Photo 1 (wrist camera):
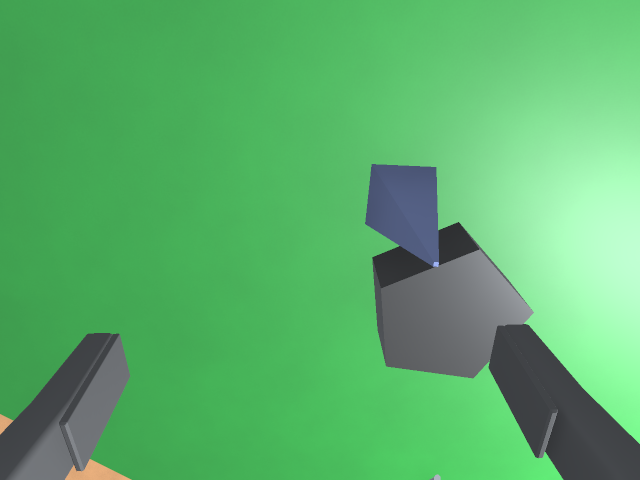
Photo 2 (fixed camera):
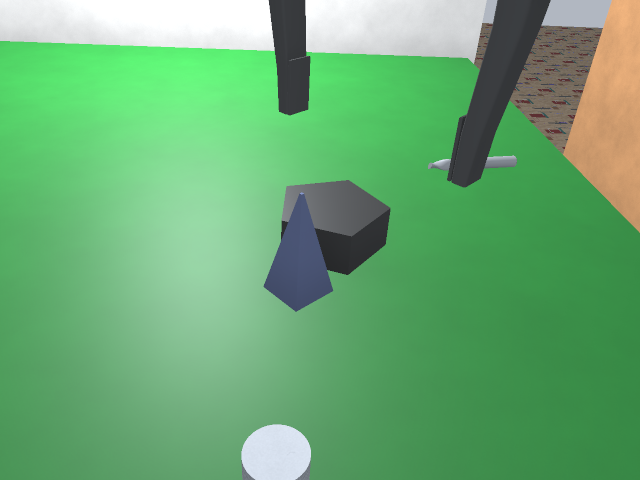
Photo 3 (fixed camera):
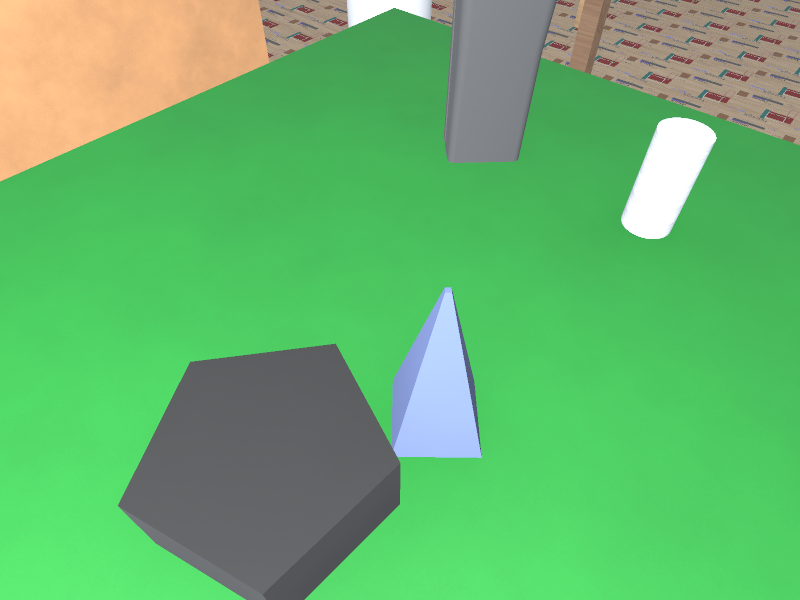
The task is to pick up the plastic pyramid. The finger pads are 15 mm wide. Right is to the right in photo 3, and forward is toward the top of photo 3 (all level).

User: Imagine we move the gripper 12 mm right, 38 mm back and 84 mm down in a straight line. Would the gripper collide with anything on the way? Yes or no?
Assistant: No
